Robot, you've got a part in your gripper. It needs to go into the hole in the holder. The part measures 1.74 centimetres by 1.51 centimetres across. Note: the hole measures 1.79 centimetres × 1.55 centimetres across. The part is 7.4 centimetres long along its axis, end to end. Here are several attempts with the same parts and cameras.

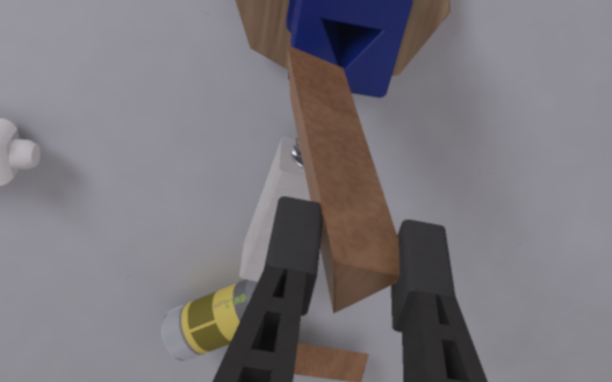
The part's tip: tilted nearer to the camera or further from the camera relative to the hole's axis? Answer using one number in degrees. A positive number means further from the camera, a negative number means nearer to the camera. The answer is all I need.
-6
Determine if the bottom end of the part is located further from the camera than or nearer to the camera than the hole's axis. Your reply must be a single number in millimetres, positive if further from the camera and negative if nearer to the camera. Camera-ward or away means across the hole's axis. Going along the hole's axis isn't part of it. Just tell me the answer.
+4
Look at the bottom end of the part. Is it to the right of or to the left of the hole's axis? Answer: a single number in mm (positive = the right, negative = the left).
-12
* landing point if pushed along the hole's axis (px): [307, 54]

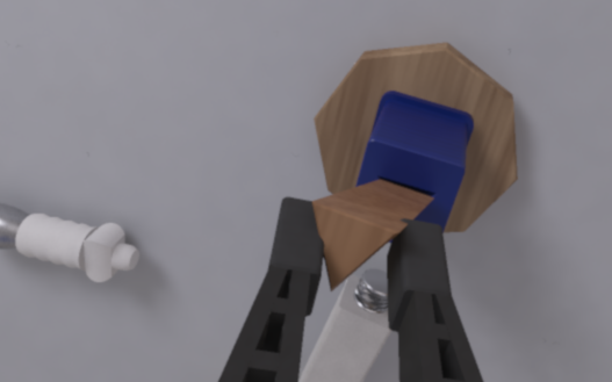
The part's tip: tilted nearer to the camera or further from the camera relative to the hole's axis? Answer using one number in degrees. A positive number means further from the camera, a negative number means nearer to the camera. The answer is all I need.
+22
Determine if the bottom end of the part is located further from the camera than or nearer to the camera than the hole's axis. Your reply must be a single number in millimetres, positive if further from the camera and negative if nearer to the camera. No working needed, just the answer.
0
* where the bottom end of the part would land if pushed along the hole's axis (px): [402, 199]

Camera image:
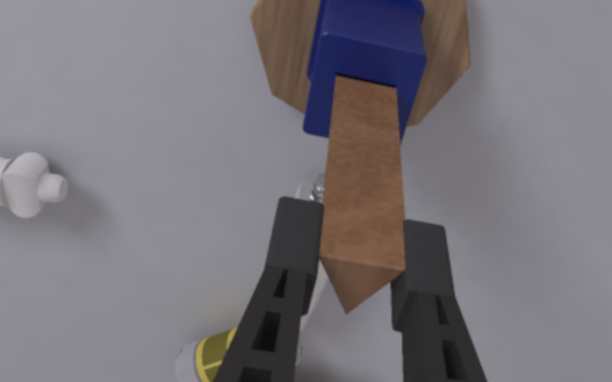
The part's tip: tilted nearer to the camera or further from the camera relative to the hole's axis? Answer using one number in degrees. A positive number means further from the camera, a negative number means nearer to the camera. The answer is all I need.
0
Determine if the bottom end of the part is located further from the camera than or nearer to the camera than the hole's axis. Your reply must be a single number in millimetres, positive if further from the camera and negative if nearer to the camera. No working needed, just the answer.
0
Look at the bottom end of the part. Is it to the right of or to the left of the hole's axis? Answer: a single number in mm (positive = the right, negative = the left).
0
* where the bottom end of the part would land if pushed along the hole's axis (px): [362, 95]

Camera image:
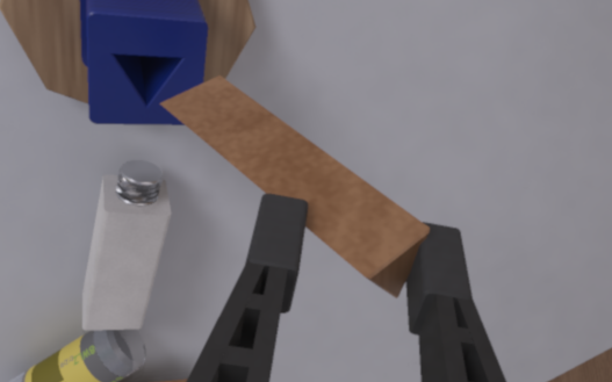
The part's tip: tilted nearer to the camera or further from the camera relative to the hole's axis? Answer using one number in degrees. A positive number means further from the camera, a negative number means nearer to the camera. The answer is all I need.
-4
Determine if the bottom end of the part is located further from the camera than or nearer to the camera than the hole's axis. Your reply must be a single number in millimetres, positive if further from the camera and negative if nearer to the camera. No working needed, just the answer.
0
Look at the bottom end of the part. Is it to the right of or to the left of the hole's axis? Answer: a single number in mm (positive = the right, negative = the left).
+10
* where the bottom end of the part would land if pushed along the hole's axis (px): [184, 69]

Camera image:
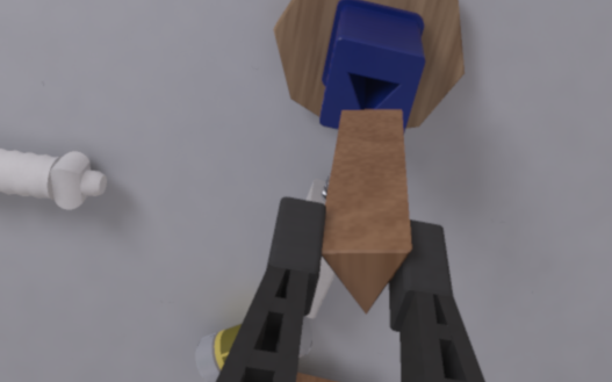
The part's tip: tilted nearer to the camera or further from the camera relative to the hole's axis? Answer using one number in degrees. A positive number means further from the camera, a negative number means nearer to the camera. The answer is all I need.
+5
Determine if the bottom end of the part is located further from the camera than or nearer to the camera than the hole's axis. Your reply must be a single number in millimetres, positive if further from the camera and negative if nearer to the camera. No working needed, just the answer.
-3
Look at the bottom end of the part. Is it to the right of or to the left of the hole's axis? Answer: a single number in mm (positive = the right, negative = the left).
+1
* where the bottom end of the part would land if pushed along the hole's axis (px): [373, 85]

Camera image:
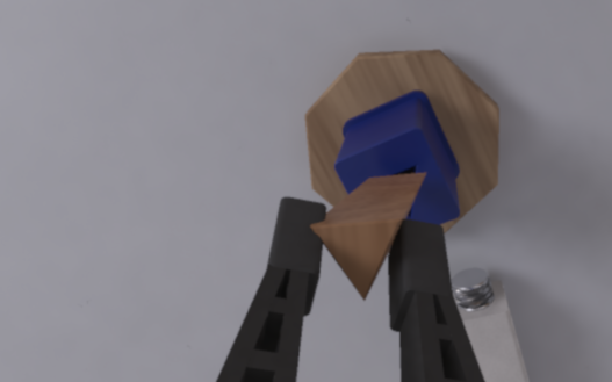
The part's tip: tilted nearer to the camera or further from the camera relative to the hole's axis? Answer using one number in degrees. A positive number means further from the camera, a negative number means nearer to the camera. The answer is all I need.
+14
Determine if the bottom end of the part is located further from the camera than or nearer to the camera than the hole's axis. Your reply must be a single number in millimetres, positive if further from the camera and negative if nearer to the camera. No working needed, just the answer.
-3
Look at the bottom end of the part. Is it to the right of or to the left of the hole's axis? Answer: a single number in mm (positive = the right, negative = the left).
+1
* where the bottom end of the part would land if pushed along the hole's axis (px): [400, 182]

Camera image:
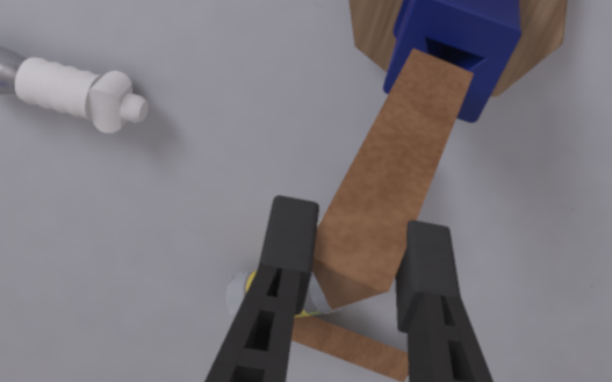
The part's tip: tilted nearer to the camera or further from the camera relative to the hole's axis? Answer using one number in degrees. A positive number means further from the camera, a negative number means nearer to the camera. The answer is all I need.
-6
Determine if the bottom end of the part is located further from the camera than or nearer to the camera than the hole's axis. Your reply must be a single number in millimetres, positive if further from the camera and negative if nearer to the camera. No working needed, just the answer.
0
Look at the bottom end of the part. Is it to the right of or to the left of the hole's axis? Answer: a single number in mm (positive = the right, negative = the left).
-2
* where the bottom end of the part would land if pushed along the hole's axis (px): [439, 61]

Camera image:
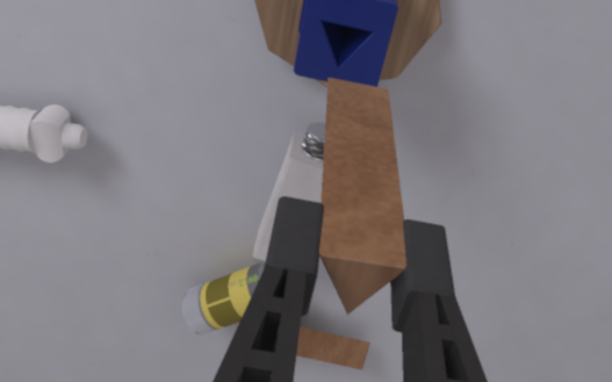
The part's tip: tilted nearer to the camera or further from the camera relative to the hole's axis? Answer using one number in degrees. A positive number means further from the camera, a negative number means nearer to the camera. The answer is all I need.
+1
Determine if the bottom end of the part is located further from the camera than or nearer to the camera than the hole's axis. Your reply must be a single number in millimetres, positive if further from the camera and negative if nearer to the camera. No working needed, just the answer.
+1
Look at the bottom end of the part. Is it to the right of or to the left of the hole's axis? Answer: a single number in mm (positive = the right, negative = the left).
+5
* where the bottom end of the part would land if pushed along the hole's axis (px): [357, 44]
